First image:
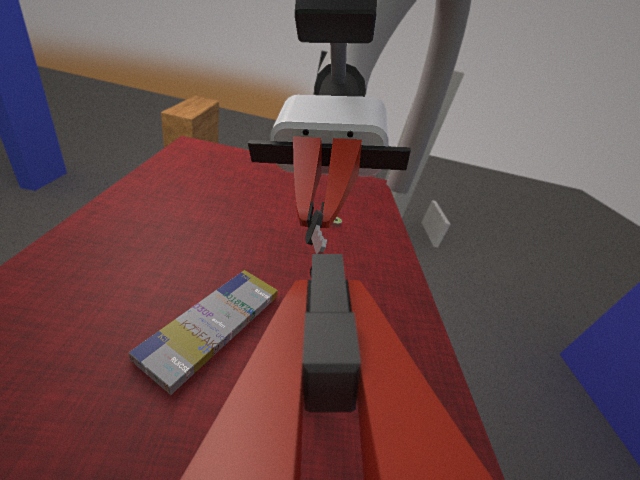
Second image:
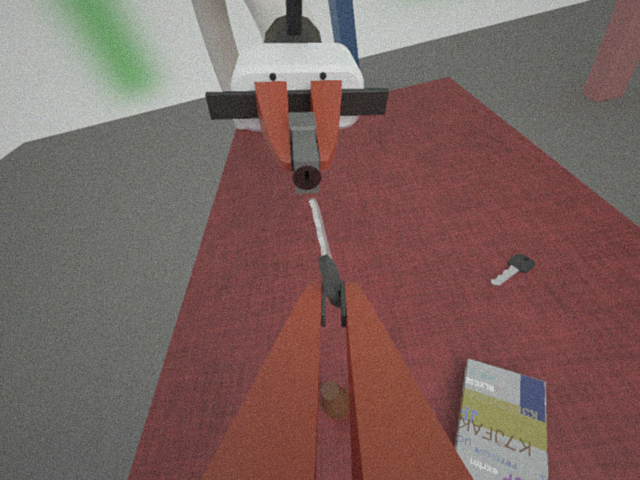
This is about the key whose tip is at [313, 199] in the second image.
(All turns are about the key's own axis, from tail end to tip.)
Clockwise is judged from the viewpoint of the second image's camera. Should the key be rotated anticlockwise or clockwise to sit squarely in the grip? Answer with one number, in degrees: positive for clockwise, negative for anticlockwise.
+19
